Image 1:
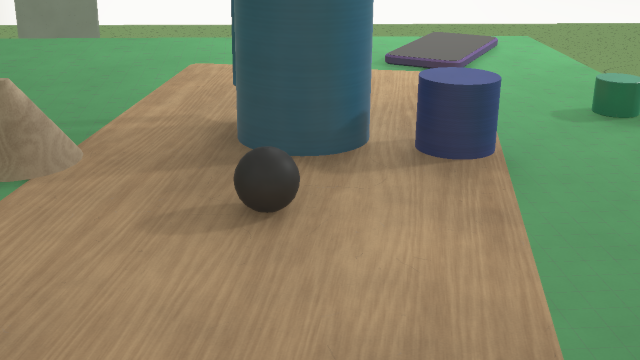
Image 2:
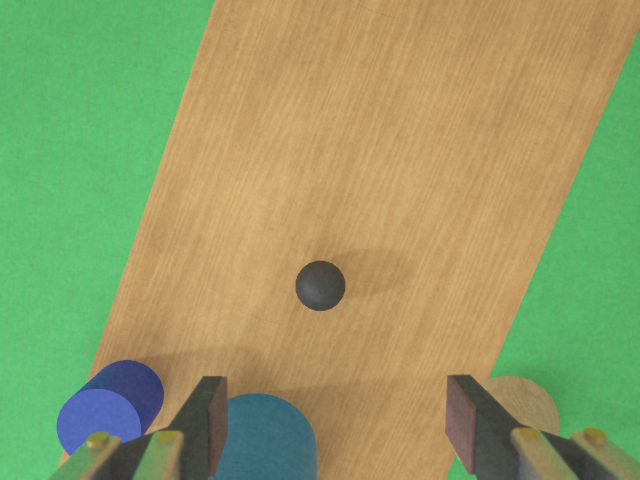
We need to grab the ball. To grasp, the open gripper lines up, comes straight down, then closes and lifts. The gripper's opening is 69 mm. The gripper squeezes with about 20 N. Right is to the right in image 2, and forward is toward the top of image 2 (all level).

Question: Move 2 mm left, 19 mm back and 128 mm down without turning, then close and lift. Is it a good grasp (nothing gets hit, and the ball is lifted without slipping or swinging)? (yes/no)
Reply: no

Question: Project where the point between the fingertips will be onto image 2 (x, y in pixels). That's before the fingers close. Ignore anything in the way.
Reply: (320, 335)

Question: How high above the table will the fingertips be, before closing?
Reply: 23 mm
